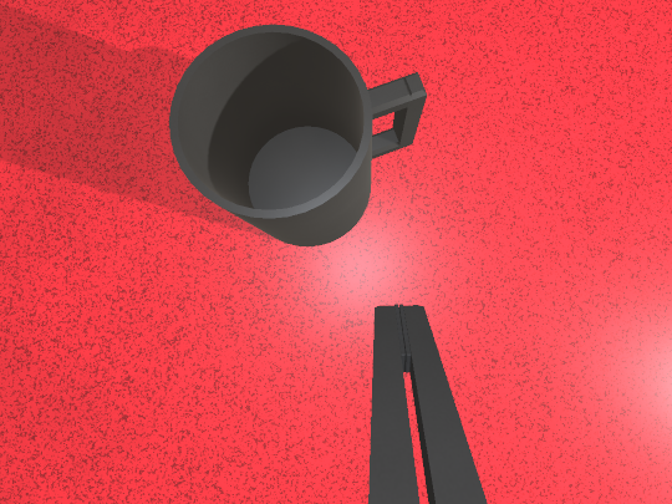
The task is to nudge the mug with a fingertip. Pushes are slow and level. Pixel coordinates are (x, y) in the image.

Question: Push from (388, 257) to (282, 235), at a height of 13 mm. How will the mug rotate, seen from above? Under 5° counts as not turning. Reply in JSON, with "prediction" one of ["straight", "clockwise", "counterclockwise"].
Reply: {"prediction": "clockwise"}
